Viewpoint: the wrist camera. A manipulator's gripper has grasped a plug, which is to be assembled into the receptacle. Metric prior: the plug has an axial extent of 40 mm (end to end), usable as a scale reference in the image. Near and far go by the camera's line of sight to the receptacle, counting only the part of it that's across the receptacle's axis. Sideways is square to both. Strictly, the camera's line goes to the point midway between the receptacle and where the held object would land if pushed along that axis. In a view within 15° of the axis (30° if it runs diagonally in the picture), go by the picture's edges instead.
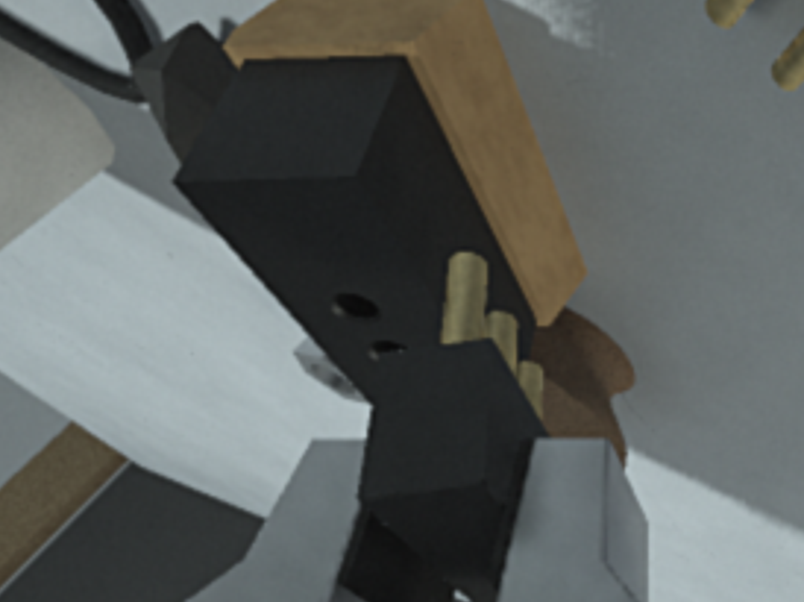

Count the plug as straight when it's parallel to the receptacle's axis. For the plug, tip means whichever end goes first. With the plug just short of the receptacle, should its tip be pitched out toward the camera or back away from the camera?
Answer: Out toward the camera
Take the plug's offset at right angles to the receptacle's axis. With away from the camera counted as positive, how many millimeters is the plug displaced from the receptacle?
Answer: -32 mm
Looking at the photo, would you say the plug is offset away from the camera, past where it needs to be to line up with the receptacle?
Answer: No
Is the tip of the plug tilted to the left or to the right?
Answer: The tip is tilted to the left.
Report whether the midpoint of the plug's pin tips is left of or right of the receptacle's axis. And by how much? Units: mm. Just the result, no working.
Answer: Right, 14 mm
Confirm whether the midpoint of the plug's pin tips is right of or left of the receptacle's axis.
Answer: Right
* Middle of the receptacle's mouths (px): (390, 354)
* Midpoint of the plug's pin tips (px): (500, 322)
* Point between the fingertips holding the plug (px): (495, 485)
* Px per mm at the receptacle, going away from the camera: 3.1
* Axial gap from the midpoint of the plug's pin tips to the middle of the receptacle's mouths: 11 mm
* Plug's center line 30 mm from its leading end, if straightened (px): (459, 497)
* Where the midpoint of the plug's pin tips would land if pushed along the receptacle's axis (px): (512, 270)
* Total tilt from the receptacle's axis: 8°
